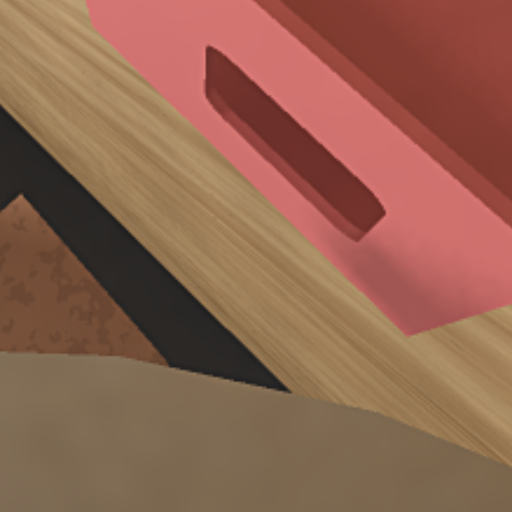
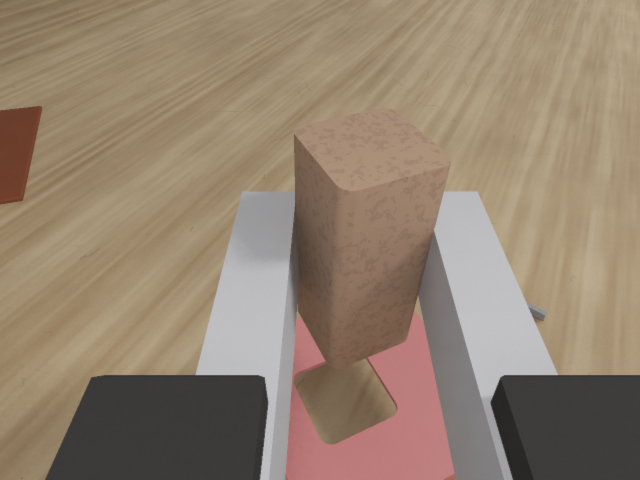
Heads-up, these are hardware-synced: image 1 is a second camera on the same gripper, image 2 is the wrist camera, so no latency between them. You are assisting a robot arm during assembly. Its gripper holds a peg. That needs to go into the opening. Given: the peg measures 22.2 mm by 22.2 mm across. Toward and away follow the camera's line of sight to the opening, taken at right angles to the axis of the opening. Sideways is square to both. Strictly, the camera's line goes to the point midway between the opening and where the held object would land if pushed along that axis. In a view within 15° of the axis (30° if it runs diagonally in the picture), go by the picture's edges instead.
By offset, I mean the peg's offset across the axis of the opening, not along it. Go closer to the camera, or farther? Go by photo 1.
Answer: Closer.
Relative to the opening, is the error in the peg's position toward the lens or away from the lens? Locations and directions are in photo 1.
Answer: Away from the lens
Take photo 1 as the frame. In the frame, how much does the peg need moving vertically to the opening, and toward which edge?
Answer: 2.6 mm, toward the bottom edge
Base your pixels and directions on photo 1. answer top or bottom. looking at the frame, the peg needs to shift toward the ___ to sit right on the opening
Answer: bottom
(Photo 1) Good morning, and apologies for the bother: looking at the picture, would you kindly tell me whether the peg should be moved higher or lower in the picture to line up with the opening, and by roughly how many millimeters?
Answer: Lower, by 2.6 mm
